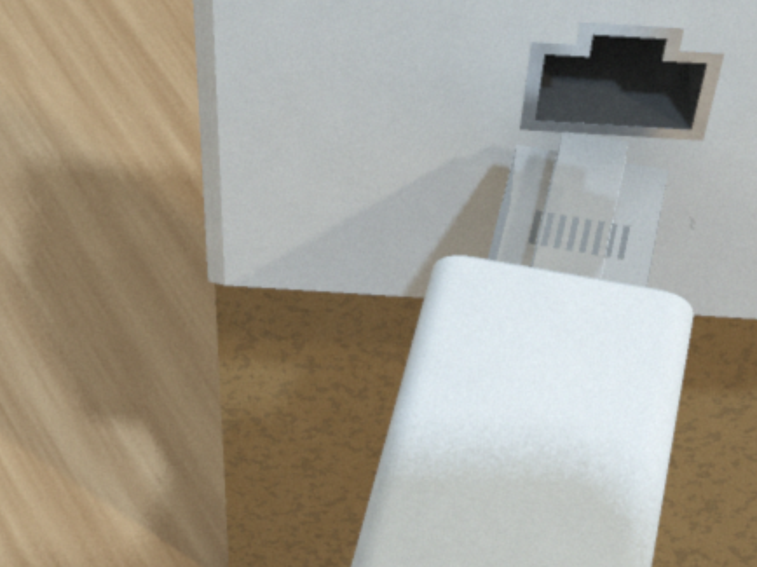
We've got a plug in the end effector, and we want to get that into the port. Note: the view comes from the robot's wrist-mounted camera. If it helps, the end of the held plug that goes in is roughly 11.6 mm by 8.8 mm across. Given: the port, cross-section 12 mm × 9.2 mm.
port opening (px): (619, 92)
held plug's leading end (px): (588, 184)
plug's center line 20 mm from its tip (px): (544, 385)
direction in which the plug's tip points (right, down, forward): [0.24, -0.78, 0.57]
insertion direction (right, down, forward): [0.08, -0.81, 0.58]
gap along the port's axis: 3.6 mm
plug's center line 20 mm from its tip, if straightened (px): (589, 392)
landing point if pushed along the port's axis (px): (587, 151)
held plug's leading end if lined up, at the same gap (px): (620, 126)
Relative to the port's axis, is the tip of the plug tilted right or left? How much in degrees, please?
9 deg right
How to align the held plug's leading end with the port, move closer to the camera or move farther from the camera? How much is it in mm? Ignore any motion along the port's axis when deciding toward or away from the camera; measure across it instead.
6.3 mm closer
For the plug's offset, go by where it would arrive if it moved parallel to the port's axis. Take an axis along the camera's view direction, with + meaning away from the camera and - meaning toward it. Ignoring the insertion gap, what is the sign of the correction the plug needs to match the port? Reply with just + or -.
-
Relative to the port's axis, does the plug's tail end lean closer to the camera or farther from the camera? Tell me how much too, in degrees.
2 deg closer
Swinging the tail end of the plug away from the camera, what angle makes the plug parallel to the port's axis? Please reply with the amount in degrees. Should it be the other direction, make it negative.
2
